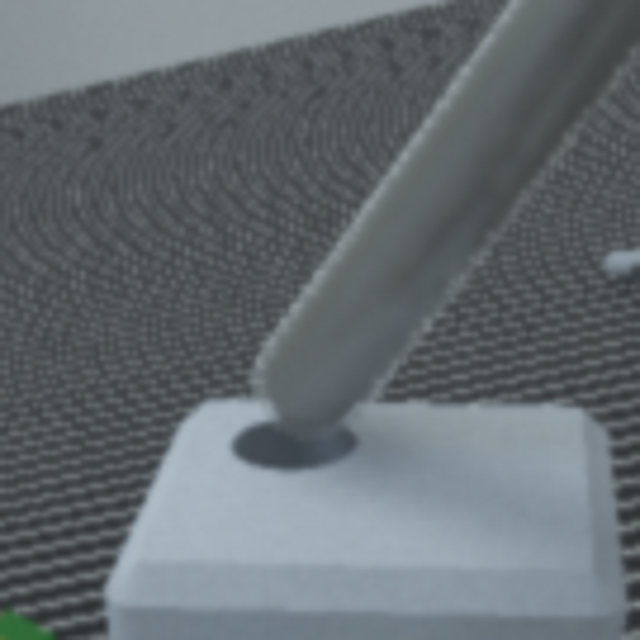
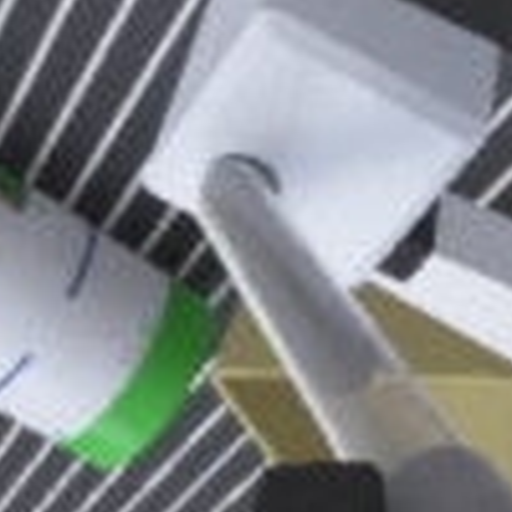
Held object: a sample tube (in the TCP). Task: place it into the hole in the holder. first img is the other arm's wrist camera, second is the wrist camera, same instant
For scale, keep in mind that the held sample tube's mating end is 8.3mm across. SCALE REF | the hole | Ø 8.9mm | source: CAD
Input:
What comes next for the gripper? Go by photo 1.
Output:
Swing the sample tube's back end 32 deg left and 14 deg away from the camera, pivoting on its tip. Move the sample tube 0.7 mm right and 1.8 mm toward the camera. Then guide it straight in.
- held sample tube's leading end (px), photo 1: (282, 421)
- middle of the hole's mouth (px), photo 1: (293, 443)
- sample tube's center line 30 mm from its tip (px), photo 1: (524, 97)
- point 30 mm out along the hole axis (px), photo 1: (277, 16)
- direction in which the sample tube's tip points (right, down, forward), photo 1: [-0.56, 0.70, 0.45]
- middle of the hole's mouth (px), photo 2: (242, 183)
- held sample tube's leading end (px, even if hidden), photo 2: (223, 187)
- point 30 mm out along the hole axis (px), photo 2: (179, 383)
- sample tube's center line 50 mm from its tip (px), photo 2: (328, 343)
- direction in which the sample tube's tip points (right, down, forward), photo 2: [-0.33, -0.25, 0.91]
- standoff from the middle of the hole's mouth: 0.9 mm
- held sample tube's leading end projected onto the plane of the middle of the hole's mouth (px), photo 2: (224, 182)
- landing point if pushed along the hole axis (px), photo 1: (283, 432)
